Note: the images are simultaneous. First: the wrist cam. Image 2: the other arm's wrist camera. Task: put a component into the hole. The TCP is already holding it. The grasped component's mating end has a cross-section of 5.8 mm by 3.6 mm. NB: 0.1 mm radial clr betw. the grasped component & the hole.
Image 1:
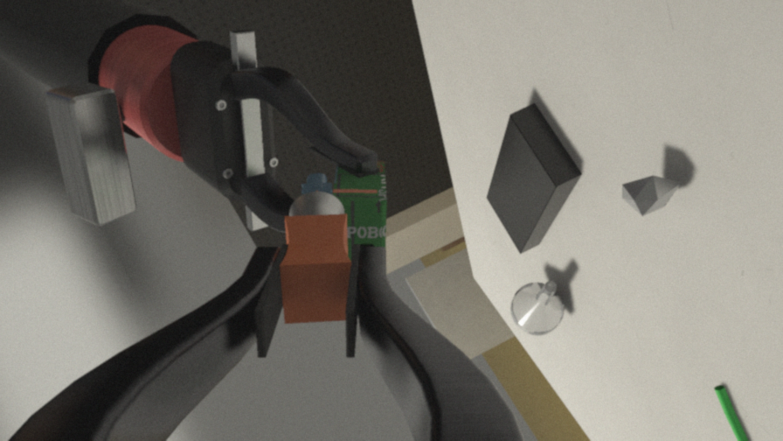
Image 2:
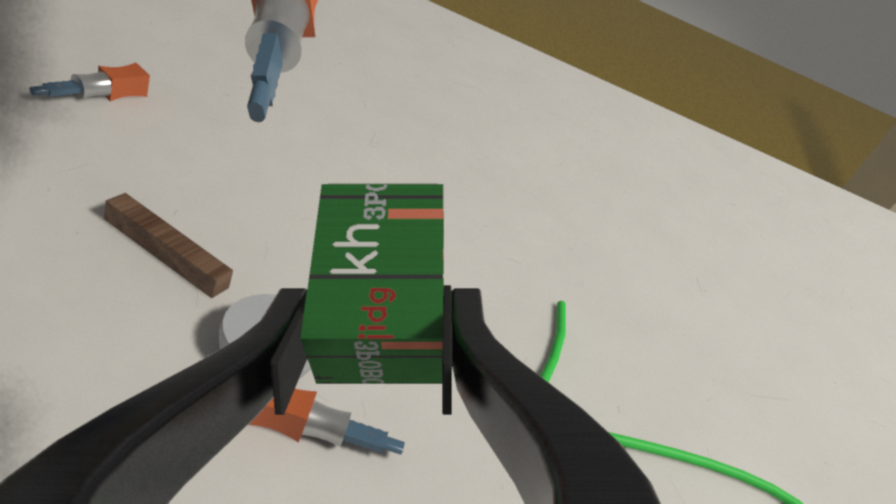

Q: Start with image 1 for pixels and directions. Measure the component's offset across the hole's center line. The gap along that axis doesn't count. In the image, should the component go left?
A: No
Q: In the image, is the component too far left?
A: Yes
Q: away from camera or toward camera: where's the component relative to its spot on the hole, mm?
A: toward camera, 31.7 mm
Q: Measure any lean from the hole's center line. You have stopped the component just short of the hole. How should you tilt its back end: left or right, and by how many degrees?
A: Left, 4.2°
